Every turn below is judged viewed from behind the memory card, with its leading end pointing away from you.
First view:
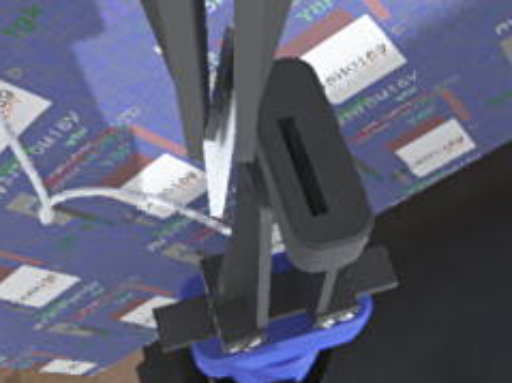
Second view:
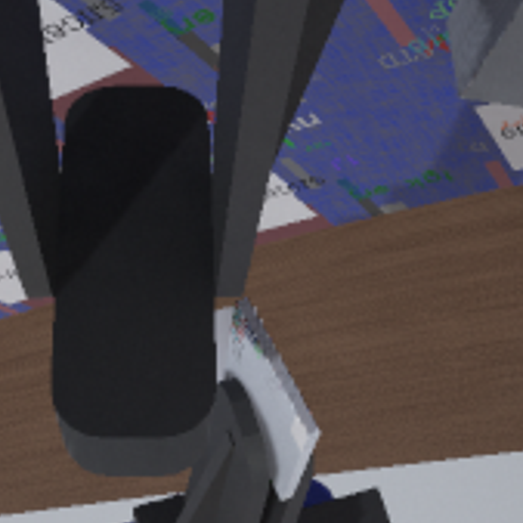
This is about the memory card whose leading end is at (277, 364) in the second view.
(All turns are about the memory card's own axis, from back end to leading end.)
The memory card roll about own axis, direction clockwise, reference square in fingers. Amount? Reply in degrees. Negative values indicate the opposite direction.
8

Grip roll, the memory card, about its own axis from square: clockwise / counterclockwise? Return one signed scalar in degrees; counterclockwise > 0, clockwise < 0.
-8
